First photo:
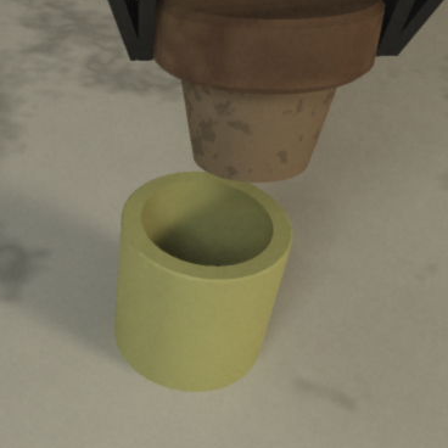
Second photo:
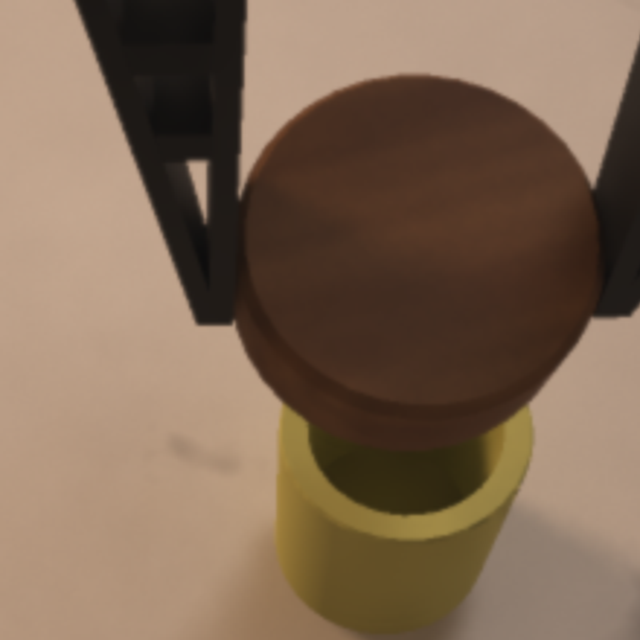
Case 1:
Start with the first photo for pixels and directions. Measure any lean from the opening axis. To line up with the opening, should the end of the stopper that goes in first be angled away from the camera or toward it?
away
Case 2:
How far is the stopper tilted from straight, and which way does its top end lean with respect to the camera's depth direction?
9.3 degrees, top end away from the camera
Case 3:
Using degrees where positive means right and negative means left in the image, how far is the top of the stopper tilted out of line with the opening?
-5.7°
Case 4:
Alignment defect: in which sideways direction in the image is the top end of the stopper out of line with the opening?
Left
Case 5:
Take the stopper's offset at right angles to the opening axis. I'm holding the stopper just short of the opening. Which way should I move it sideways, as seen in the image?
Left.
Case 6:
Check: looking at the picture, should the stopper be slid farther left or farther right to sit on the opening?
Farther left
